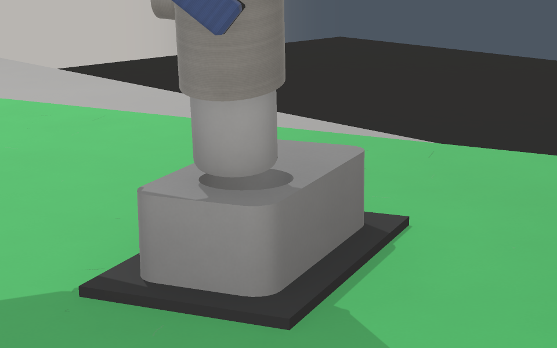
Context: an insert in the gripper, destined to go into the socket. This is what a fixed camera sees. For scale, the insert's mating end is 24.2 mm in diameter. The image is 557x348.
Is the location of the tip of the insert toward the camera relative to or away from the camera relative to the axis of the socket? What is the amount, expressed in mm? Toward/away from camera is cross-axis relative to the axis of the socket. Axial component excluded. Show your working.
Tip at (235, 161), socket at (246, 178)
Gap along the axis ≈ 5.6 mm
Pushed straight in, it lands at (236, 180)
Its miss has a component of 1.7 px toward the camera
Scale that way ≈ 0.84 px/mm
Offset = 1.7 / 0.84 = 2.0 mm
Answer: 2.0 mm toward

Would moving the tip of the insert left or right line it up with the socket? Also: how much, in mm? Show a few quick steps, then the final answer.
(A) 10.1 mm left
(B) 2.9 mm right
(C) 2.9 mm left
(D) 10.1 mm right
Tip at (235, 161), socket at (246, 178)
Gap along the axis ≈ 5.6 mm
Pushed straight in, it lands at (236, 180)
Its miss has a component of 10.0 px left
Scale that way ≈ 3.46 px/mm
Offset = 10.0 / 3.46 = 2.9 mm
Answer: B

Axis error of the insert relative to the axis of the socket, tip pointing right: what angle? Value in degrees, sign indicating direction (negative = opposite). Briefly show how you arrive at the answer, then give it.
Tip at (235, 161)
30 mm back along its center line: (231, 60)
If it were straight, that would be at (233, 57)
The difference has a component of 1.9 px left
At about 3.6 px/mm, that's 1.9 / 3.6 = 0.5 mm
Its top leans asin(0.5 / 30) = 1° that way, so its tip points right
Answer: +1

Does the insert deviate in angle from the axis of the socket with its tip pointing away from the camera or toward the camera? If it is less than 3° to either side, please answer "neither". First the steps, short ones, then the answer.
If it were straight, the insert would be seen about 77° from end-on
It's seen about 68° from end-on
Its top leans 77 - 68 = 9° toward the camera, so its tip points away from the camera
Answer: away

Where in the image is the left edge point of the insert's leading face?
(195, 162)

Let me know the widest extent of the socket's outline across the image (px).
95

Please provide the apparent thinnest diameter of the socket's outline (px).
23

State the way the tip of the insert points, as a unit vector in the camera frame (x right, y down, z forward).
[0.02, 0.92, 0.39]

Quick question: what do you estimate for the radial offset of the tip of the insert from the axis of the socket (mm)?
3.5
